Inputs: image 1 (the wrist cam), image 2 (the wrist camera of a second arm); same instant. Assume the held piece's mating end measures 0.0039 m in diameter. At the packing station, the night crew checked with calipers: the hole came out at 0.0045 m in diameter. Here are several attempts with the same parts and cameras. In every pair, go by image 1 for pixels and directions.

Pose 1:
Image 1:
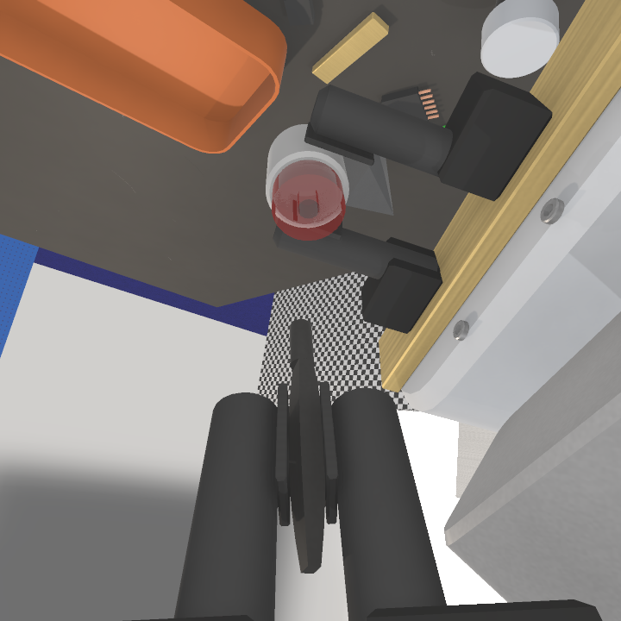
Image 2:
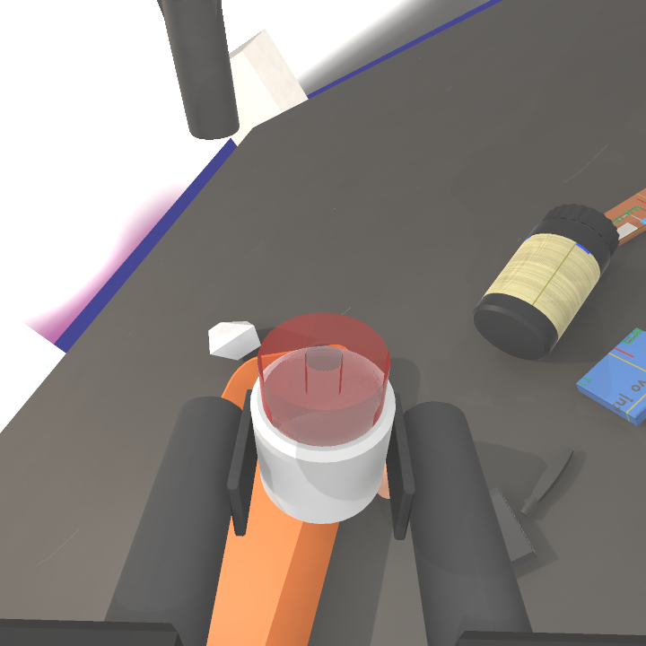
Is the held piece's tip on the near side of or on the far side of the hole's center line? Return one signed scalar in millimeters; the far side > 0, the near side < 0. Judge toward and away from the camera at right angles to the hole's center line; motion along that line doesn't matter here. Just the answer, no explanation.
8.5
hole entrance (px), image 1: [308, 209]

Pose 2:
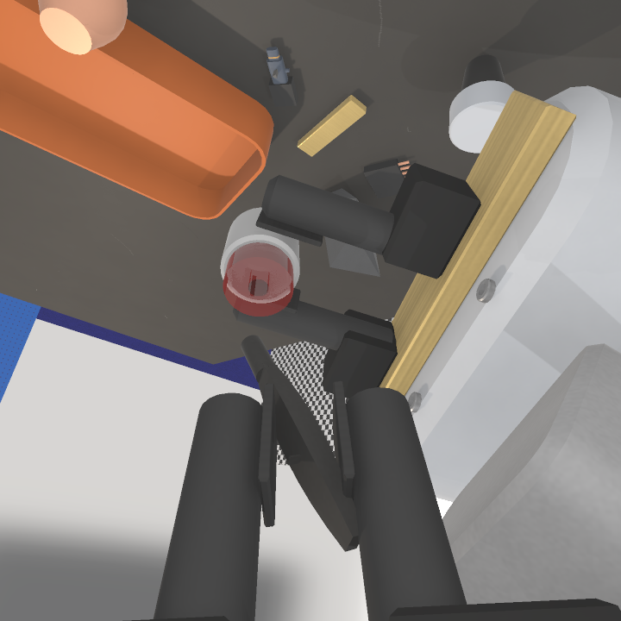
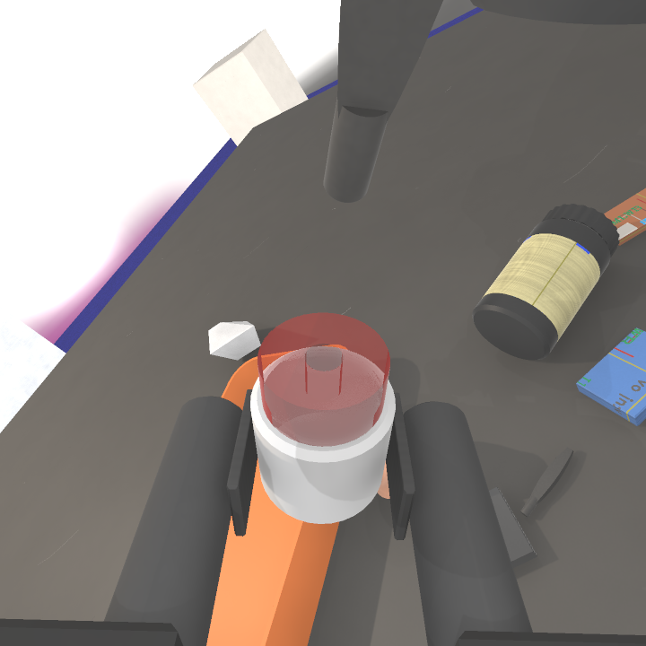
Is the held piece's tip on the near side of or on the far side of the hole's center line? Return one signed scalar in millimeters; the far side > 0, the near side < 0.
-1.6
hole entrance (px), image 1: [258, 288]

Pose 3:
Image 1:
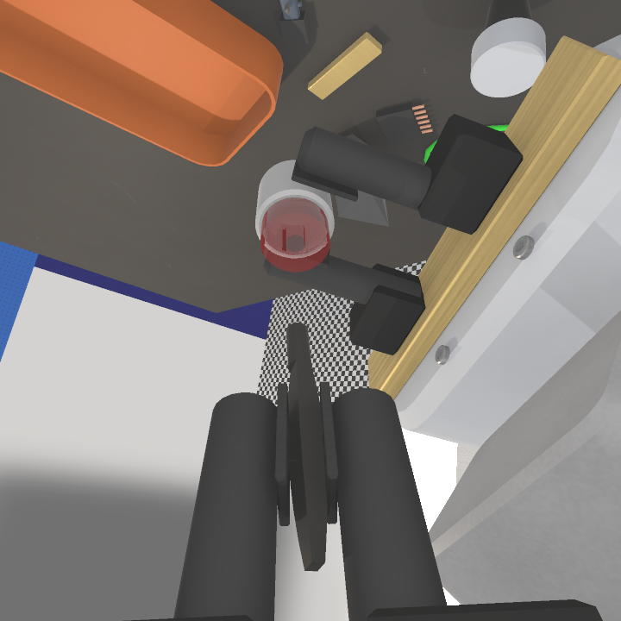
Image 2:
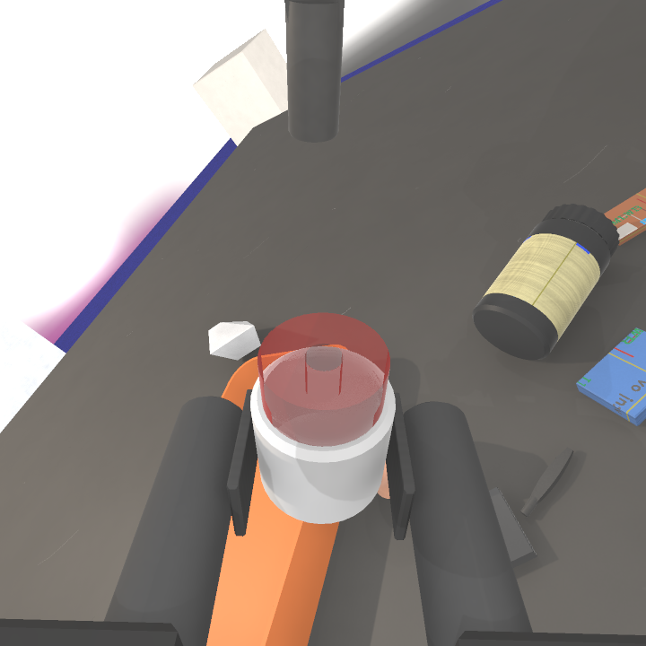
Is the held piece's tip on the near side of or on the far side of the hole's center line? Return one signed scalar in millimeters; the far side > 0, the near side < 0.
1.3
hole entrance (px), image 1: [295, 243]

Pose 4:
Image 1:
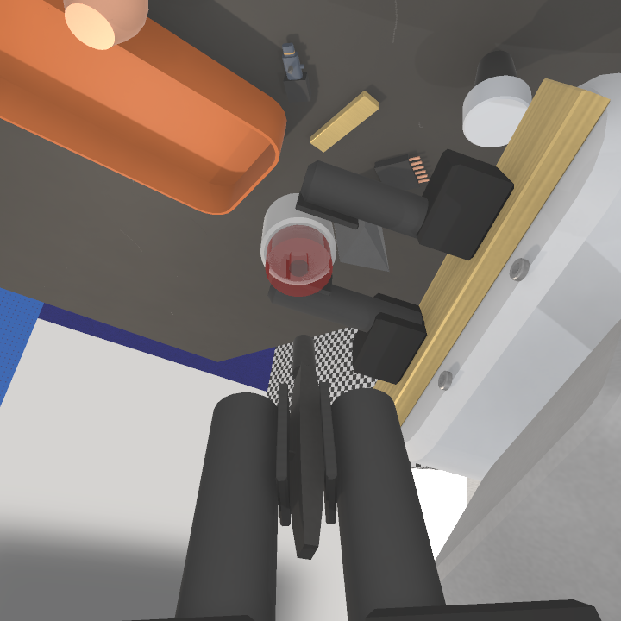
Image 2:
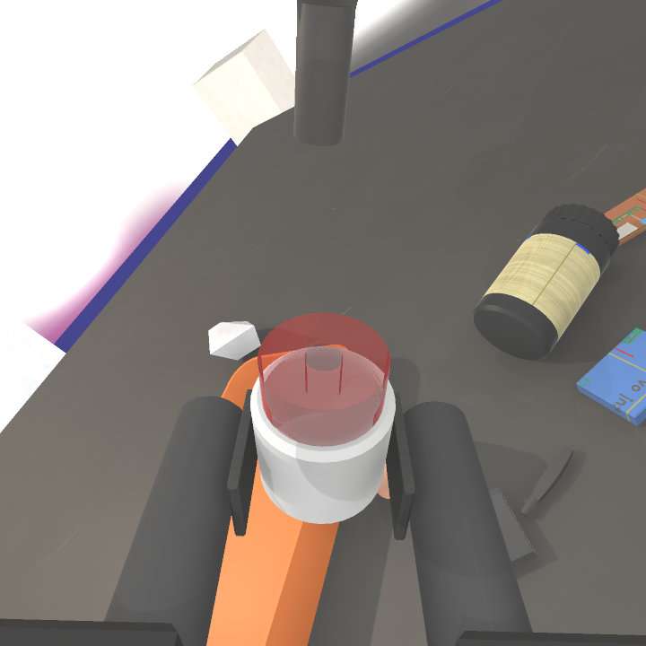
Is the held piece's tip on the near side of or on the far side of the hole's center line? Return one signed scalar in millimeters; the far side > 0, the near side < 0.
1.0
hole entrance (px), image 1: [299, 268]

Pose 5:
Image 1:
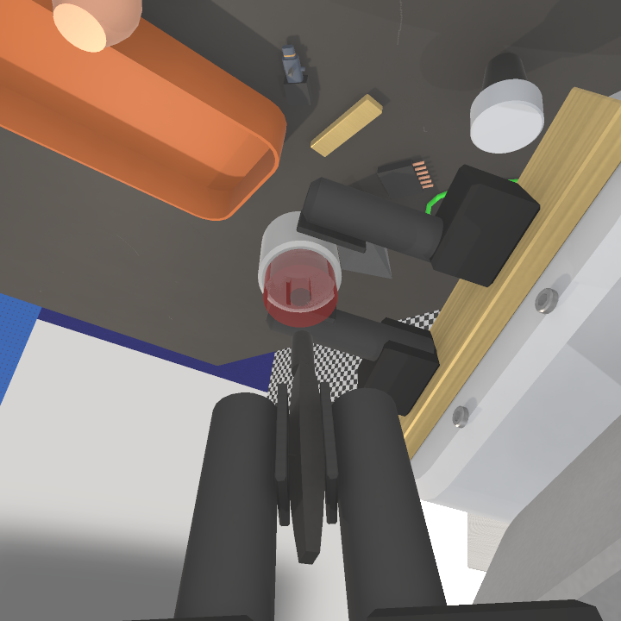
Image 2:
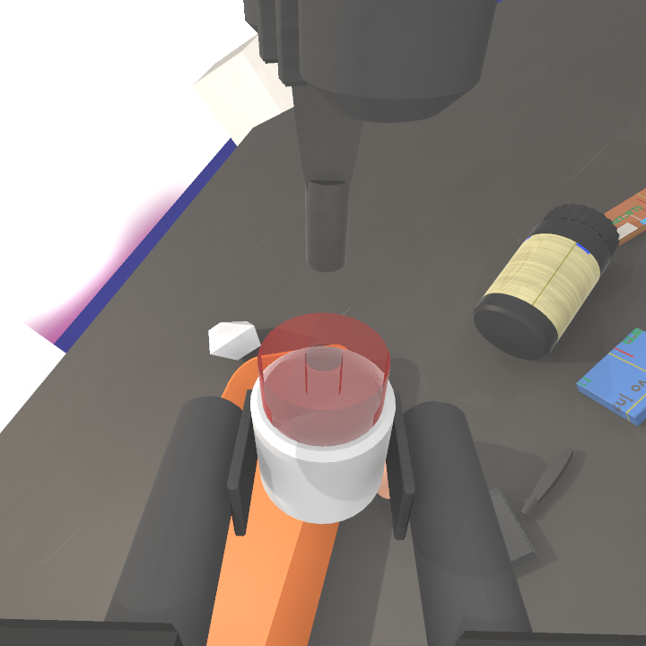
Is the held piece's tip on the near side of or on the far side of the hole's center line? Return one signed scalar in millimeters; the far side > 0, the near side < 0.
0.0
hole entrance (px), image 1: [300, 297]

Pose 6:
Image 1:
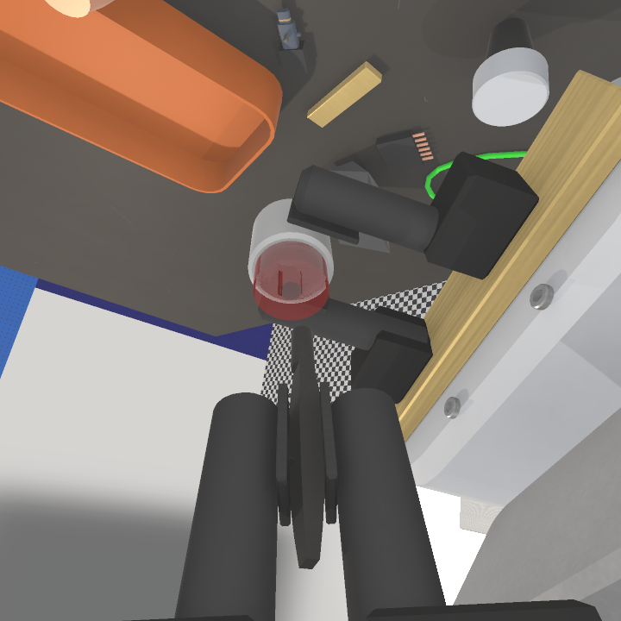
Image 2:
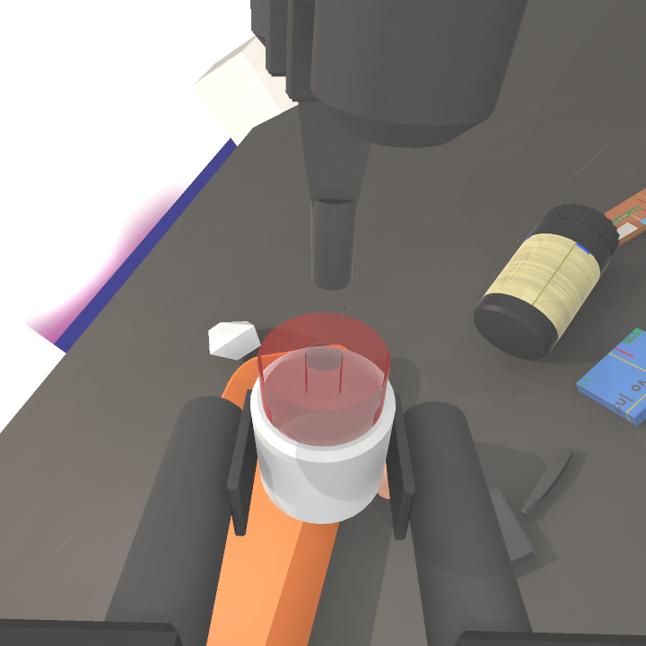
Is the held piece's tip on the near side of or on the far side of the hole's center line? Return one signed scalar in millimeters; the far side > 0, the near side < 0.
0.0
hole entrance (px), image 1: [291, 291]
